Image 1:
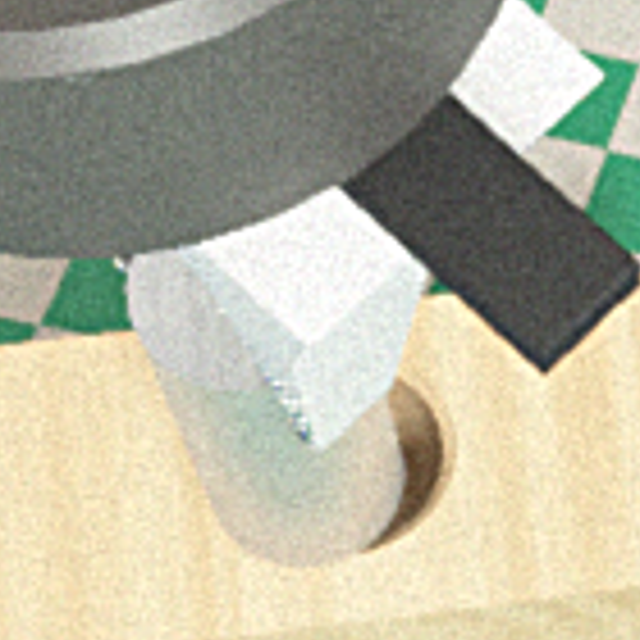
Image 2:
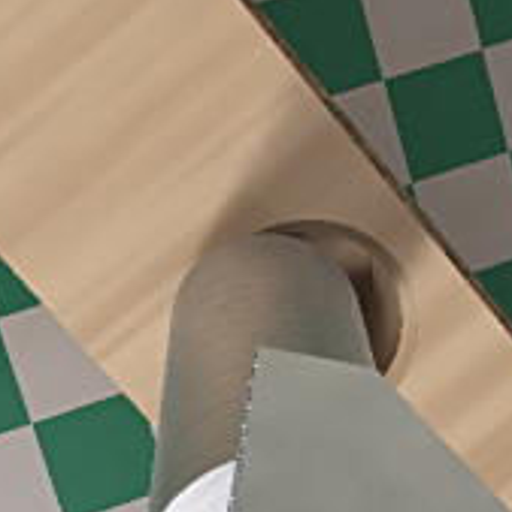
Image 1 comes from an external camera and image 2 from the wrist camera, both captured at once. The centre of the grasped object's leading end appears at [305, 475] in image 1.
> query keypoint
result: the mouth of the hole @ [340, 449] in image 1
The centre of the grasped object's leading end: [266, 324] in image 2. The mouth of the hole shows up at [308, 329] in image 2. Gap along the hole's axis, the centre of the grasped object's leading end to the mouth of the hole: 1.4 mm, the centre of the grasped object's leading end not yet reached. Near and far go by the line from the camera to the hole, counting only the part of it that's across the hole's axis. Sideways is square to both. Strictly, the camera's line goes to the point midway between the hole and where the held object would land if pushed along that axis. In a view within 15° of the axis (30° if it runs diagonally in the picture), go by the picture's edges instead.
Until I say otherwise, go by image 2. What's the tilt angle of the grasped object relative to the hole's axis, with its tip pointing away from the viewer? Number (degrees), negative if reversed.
-1.8
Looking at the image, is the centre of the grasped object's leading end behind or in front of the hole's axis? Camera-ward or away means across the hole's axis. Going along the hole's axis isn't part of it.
In front
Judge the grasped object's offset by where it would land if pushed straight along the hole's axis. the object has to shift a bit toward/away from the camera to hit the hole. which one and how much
away, 3 mm
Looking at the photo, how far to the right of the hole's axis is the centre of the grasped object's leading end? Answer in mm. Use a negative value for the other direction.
-5
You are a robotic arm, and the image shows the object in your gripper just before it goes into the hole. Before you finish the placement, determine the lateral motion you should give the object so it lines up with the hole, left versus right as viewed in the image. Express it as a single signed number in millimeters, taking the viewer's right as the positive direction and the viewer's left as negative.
+5 mm
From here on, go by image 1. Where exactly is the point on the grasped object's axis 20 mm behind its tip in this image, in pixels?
[290, 430]
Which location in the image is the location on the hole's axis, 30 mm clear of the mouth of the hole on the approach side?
[315, 358]
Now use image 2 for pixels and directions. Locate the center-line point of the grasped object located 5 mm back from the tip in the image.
[266, 336]
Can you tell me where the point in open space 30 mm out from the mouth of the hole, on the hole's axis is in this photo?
[338, 394]
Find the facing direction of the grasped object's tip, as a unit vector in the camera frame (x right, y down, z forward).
[-0.04, -0.30, 0.95]
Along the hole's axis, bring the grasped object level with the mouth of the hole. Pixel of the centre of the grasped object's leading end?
[265, 322]
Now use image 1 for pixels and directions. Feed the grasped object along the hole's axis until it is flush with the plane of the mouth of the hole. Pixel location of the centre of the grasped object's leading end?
[307, 479]
